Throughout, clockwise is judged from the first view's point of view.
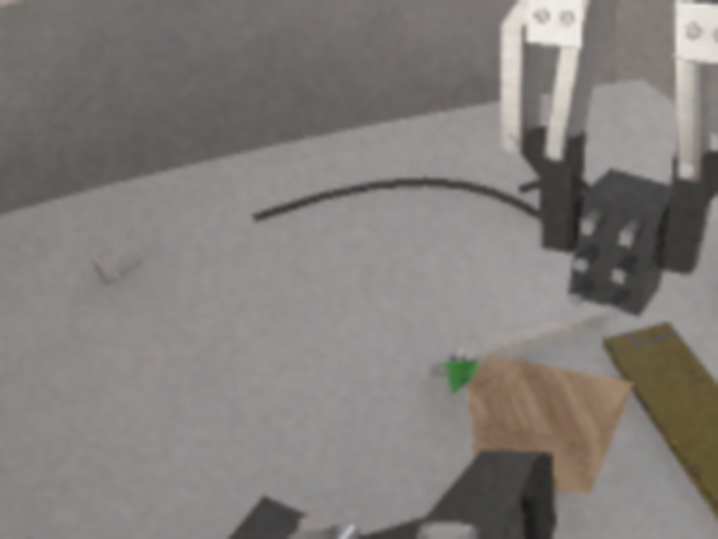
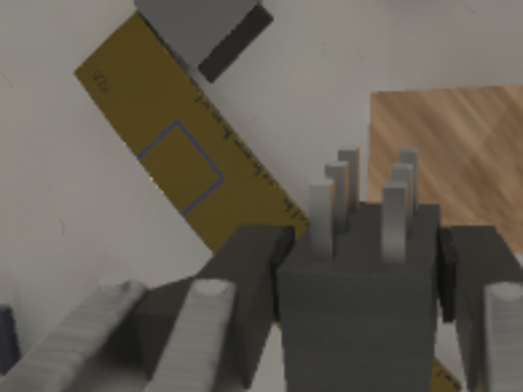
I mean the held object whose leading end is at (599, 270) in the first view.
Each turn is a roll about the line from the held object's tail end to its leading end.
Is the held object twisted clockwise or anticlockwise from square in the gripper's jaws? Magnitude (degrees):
7° clockwise

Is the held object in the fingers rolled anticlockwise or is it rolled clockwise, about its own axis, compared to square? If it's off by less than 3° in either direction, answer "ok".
clockwise
